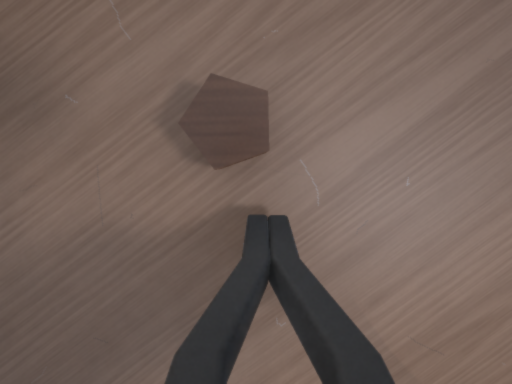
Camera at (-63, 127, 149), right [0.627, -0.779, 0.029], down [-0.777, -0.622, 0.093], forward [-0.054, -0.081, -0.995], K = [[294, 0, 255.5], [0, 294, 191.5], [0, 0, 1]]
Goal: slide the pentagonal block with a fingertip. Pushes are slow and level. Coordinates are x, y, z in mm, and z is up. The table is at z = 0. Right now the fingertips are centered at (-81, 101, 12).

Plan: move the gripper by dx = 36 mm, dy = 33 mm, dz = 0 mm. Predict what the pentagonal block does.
It slides, and turns counterclockwise by about 35° (seen from above).
